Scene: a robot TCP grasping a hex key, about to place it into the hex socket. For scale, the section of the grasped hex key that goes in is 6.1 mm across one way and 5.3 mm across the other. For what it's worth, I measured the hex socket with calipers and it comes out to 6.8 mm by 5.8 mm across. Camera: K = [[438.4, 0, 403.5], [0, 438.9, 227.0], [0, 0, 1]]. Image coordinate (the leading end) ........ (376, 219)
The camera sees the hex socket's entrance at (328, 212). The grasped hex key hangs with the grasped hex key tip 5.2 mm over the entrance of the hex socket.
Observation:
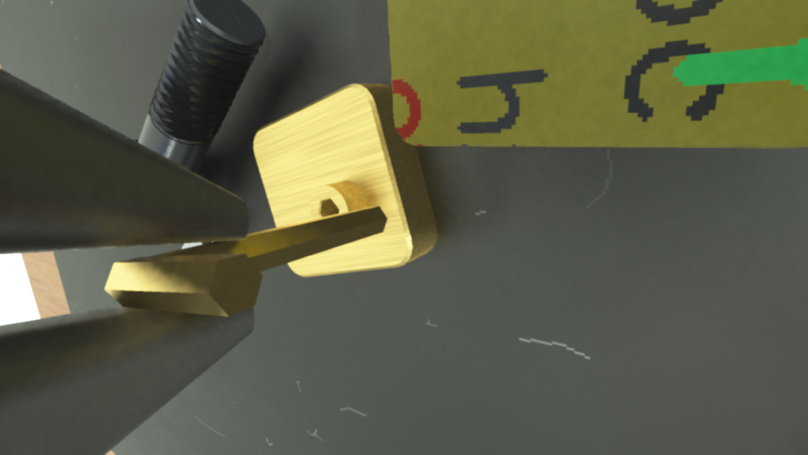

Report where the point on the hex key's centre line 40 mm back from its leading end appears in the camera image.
(192, 269)
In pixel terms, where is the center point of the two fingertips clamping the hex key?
(228, 265)
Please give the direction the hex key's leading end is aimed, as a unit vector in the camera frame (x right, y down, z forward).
[0.52, -0.17, 0.84]
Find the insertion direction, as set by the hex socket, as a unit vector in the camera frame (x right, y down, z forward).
[0.58, -0.24, 0.78]
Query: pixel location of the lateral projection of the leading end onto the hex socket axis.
(312, 217)
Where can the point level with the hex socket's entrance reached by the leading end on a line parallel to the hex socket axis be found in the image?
(391, 213)
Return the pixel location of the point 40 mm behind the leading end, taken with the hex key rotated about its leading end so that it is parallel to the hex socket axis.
(181, 289)
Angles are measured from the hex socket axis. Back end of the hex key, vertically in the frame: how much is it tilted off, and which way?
3°, up
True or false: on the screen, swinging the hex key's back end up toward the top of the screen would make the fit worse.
True
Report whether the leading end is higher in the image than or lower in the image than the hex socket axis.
lower
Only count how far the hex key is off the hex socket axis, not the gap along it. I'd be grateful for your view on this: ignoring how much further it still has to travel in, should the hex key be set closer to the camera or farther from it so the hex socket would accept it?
farther
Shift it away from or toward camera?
Away
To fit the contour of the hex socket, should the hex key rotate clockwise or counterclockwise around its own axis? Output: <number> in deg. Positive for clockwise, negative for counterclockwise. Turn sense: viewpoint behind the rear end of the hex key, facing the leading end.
-6
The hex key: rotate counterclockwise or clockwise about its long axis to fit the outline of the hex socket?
counterclockwise
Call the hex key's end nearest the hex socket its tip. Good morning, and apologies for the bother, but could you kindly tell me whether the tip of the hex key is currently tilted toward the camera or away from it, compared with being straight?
Away
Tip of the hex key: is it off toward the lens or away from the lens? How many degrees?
Away from the lens, 6°
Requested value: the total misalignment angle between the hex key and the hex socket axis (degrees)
6°
